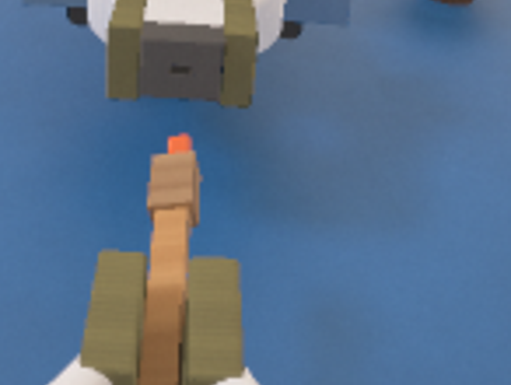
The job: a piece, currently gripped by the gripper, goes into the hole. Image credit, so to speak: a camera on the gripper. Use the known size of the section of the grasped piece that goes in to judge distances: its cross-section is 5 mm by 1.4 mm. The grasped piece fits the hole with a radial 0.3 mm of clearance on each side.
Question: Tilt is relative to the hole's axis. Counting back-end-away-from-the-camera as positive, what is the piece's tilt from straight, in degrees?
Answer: 9 degrees

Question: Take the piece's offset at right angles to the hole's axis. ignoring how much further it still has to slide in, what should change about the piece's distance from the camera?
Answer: make it closer
